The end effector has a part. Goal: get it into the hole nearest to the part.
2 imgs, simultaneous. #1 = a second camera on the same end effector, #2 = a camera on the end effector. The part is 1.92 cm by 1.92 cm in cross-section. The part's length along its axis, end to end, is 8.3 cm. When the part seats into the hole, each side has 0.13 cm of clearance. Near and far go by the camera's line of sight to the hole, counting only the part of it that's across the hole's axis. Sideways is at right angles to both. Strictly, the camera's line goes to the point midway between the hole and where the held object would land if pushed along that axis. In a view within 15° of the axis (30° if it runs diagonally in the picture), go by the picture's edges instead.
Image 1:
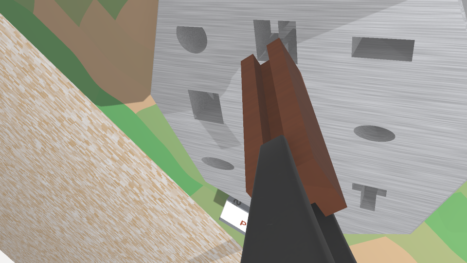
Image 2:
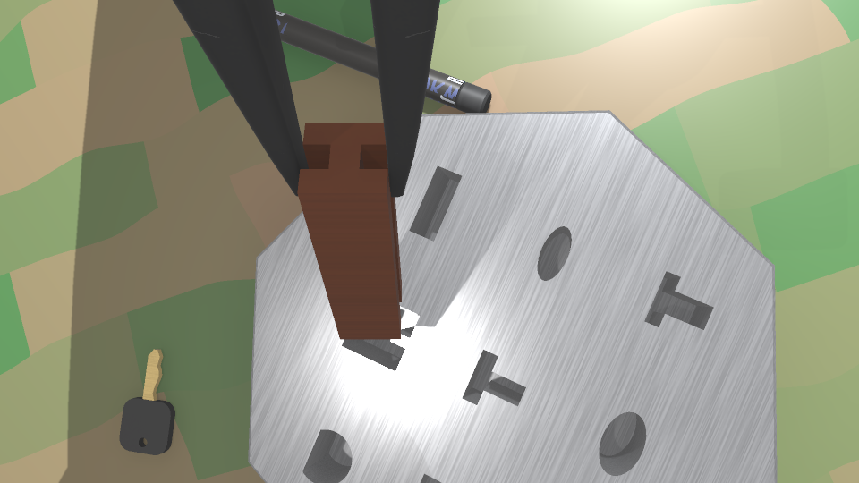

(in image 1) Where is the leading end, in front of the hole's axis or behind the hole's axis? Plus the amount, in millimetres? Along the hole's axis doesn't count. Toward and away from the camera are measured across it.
5.4 mm in front

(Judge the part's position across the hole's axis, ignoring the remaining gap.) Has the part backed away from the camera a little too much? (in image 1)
No

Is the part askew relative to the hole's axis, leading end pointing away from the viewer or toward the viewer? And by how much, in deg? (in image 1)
20° away

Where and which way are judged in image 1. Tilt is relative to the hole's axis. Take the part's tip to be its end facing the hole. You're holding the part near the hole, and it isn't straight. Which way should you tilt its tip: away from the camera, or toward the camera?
toward

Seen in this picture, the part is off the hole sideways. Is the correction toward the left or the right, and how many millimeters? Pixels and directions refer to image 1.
Toward the left, 6.2 mm

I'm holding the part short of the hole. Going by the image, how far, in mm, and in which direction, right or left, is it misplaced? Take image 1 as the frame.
6.2 mm, right

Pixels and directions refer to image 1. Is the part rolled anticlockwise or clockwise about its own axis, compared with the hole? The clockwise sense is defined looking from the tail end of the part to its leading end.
Anticlockwise

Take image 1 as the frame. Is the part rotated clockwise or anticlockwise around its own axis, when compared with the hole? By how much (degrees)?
26° anticlockwise

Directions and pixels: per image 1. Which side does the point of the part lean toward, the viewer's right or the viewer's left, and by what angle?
The viewer's left, 19°

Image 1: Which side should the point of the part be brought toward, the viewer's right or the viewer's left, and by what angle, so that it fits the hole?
The viewer's right, 19°
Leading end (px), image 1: [271, 67]
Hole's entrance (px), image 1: [275, 42]
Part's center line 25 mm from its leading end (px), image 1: [276, 93]
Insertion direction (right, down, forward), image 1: [0.45, -0.56, 0.70]
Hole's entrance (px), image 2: [380, 330]
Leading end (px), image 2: [371, 311]
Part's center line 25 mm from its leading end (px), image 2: [365, 276]
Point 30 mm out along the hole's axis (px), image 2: [357, 335]
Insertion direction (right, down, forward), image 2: [0.18, 0.07, 0.98]
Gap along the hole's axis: 25.7 mm
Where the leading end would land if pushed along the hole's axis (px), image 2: [390, 309]
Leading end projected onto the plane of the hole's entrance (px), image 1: [291, 43]

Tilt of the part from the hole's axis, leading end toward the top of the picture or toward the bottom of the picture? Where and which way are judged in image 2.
Down

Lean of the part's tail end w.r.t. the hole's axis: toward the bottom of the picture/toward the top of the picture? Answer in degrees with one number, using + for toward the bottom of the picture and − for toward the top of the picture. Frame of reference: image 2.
-26
